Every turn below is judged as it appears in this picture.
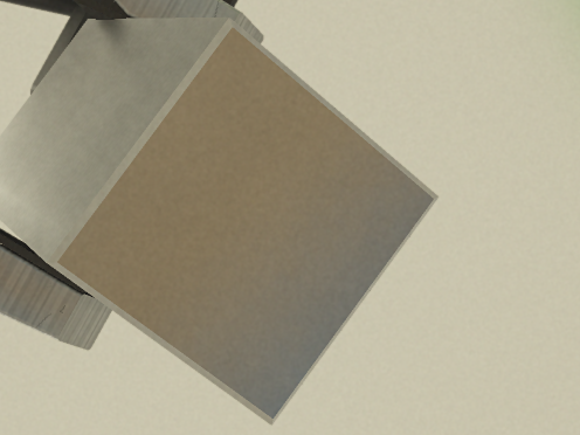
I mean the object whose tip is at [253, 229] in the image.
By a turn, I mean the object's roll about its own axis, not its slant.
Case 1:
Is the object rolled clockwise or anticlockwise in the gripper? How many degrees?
8° clockwise
